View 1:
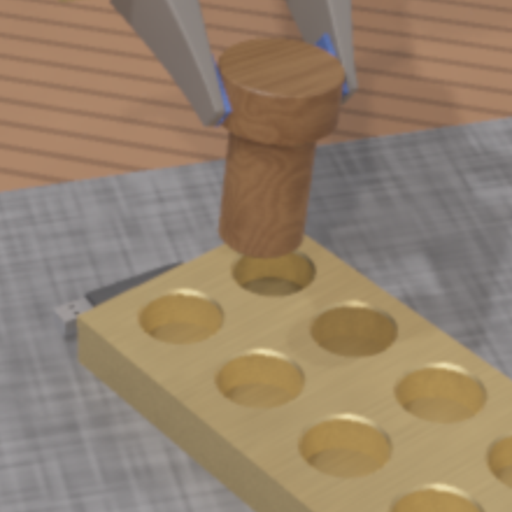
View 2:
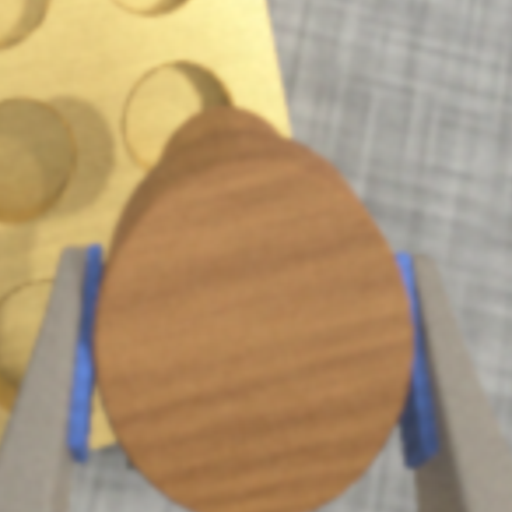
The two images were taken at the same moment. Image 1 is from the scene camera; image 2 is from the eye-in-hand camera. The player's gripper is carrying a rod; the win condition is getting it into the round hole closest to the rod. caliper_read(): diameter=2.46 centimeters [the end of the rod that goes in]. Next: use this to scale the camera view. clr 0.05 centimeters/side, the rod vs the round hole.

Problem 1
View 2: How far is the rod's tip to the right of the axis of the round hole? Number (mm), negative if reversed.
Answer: 1.8
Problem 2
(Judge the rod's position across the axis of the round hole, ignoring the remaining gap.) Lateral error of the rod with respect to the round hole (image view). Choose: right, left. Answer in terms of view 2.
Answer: Right
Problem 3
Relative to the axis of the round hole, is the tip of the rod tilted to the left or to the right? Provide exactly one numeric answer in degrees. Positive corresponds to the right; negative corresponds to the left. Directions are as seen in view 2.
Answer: 6
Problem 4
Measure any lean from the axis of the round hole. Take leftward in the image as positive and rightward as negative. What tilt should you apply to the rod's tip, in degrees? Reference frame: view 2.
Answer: 6°
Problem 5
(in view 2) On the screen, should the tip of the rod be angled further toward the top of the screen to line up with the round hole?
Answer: No
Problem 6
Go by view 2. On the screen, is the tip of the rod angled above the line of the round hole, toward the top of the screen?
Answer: Yes
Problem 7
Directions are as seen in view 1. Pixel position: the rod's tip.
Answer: (259, 239)
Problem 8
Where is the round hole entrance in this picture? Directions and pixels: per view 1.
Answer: (259, 378)
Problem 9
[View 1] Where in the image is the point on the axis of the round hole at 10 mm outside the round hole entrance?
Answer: (260, 353)
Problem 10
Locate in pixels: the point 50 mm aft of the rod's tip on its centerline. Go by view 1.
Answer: (279, 85)
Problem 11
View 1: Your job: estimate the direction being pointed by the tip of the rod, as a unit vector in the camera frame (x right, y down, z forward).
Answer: [-0.03, 0.83, 0.56]
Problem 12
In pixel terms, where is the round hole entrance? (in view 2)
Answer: (180, 122)
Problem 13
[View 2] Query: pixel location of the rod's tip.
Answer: (225, 179)
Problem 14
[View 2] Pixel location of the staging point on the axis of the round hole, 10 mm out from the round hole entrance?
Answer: (185, 131)
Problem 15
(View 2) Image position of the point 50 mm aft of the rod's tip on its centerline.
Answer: (249, 312)
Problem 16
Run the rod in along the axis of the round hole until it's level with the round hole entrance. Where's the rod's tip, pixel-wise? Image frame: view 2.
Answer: (187, 122)
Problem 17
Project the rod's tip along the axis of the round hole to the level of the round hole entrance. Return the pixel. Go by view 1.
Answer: (254, 380)
